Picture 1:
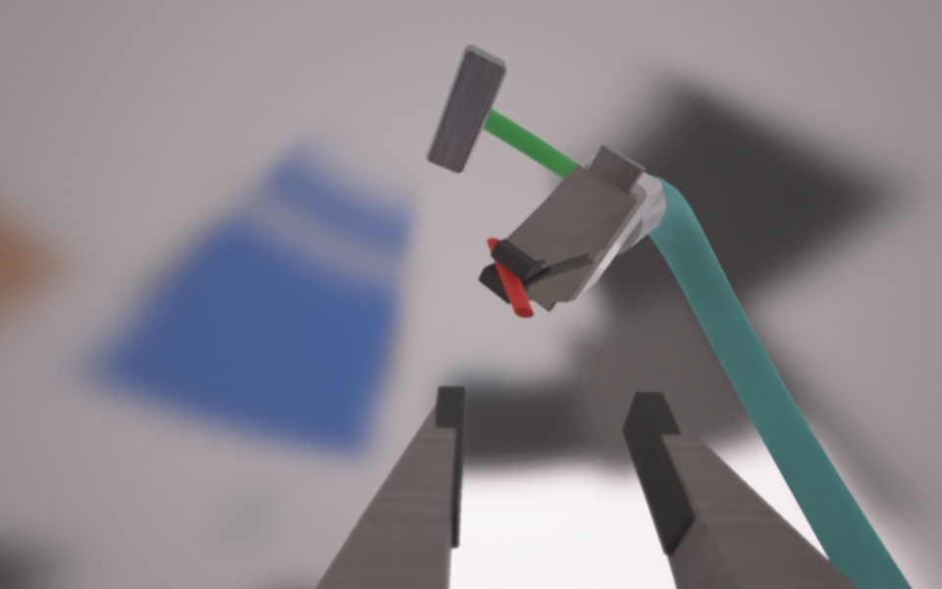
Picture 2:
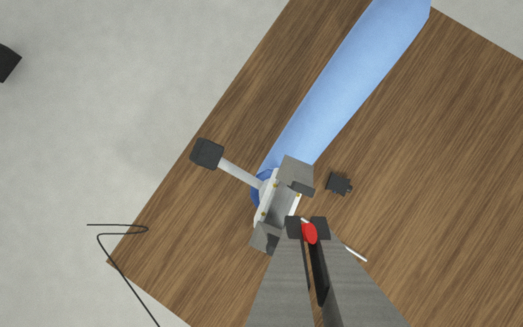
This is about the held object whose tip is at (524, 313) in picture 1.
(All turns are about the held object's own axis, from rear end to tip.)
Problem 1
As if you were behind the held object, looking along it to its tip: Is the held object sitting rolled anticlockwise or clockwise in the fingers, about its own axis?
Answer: Anticlockwise
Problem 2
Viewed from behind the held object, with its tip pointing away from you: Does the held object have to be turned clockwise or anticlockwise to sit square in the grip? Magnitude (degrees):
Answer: Clockwise, 10 deg
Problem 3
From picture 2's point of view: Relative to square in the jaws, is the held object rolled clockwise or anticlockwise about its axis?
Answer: Anticlockwise
